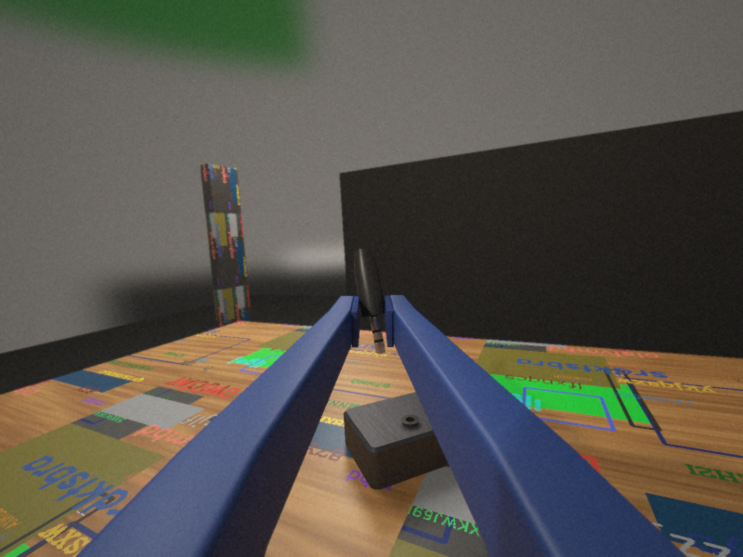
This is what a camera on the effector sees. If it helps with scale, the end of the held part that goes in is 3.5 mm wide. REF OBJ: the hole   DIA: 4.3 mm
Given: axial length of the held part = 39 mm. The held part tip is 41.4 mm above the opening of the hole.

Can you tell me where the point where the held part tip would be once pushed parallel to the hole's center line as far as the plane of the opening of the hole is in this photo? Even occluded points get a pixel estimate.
(386, 459)

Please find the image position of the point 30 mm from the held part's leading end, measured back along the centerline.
(366, 272)

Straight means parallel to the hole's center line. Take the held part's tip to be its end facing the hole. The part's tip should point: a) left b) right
a

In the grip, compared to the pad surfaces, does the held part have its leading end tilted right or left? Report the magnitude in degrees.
right, 9 degrees

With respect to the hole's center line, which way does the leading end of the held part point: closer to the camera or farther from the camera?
closer

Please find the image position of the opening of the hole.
(410, 419)

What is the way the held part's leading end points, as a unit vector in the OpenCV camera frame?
[0.18, 0.98, -0.10]

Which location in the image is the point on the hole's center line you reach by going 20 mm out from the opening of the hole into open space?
(408, 377)

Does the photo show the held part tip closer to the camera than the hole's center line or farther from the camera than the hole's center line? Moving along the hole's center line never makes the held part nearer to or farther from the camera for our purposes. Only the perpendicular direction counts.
closer

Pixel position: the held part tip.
(381, 353)
